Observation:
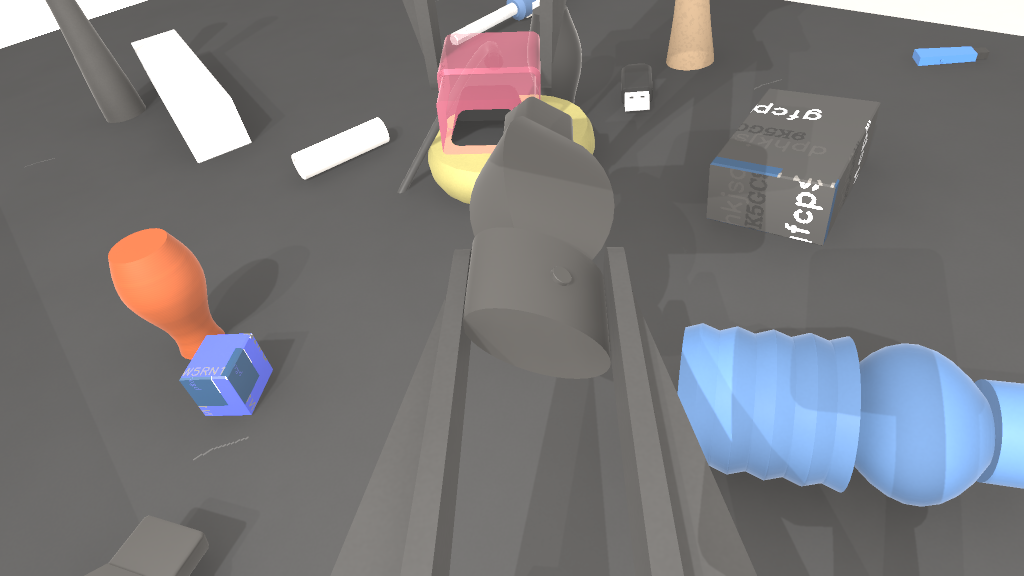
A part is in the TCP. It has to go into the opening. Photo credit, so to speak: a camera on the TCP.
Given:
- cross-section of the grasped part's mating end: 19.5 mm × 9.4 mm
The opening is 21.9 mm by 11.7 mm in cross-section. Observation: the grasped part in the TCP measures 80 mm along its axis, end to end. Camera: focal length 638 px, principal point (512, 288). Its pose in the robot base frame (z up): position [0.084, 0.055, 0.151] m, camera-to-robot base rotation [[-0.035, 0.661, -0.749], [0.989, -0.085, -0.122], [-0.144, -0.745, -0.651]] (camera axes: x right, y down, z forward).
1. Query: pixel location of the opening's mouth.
(487, 127)
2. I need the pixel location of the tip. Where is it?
(543, 118)
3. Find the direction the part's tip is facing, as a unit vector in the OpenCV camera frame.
[0.05, -0.72, 0.69]
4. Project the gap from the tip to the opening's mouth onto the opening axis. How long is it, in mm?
5 mm
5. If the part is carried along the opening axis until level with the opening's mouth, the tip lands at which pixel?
(543, 108)
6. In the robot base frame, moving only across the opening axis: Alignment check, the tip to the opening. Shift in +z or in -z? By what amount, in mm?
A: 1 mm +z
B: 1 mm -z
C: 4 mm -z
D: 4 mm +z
C
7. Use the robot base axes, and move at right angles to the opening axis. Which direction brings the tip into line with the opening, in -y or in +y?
-y
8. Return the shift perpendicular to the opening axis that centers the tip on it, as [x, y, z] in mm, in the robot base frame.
[-0.3, -16.5, -3.9]
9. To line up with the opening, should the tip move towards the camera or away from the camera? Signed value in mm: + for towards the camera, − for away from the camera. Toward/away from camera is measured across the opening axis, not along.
-7
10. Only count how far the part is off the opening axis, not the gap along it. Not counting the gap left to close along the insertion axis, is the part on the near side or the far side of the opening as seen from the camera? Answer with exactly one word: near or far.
near
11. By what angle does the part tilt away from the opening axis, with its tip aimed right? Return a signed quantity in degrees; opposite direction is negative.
+1
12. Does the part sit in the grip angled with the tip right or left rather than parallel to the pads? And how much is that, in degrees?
1 deg right
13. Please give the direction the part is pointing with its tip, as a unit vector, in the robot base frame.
[-1.00, 0.02, 0.08]
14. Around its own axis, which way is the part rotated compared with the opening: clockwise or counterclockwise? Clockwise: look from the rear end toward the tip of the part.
Clockwise
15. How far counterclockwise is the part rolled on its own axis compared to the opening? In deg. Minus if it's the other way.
-31
